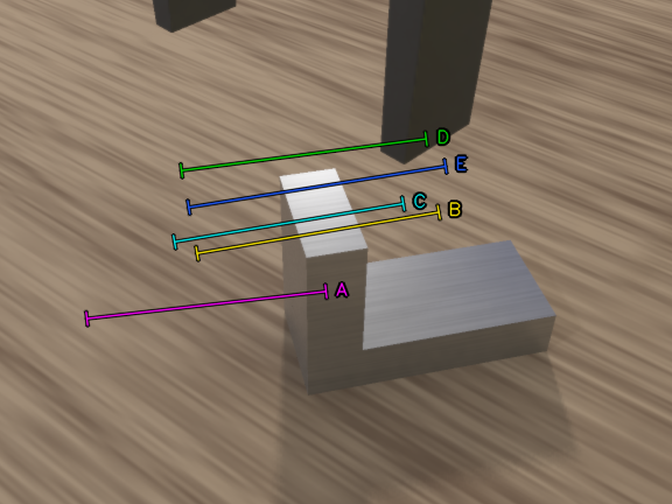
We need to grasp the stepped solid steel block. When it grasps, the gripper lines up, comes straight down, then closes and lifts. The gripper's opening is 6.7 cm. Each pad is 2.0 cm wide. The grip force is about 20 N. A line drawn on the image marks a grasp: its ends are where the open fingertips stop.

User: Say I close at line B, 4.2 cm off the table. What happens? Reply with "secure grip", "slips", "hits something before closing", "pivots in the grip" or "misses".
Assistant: secure grip
